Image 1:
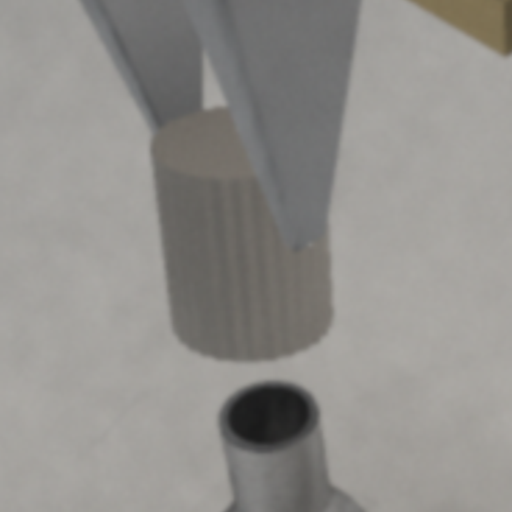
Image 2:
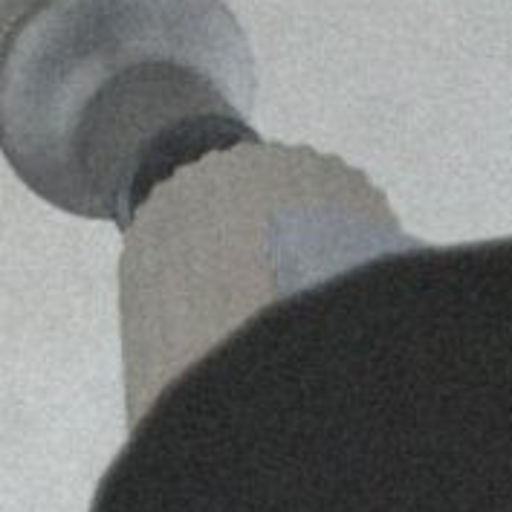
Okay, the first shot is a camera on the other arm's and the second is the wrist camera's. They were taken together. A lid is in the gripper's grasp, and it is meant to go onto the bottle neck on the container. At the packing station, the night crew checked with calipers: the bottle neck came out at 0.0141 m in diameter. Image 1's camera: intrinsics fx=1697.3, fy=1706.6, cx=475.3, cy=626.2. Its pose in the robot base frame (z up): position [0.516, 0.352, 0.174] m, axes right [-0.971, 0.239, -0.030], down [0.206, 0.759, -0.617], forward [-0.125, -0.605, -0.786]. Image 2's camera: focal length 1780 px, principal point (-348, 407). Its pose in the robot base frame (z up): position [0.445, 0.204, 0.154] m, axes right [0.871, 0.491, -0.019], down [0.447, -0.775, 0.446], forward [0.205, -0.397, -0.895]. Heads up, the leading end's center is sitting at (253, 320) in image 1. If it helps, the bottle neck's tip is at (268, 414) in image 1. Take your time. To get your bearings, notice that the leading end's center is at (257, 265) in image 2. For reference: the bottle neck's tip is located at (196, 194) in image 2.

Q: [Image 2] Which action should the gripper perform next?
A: Tilt the lid's rear end 9.6 degrees right and 7.0 degrees up in the image, pivoting on its leading end. Then push it straight on.
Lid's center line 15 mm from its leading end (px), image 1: (243, 213)
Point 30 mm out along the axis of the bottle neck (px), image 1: (238, 241)
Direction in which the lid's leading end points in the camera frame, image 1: [-0.01, 0.76, 0.65]
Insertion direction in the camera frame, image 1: [0.03, 0.62, 0.79]
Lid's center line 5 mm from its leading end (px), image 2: (263, 298)
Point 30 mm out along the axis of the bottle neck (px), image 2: (304, 338)
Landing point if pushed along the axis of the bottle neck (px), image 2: (199, 189)
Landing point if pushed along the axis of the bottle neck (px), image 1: (269, 417)
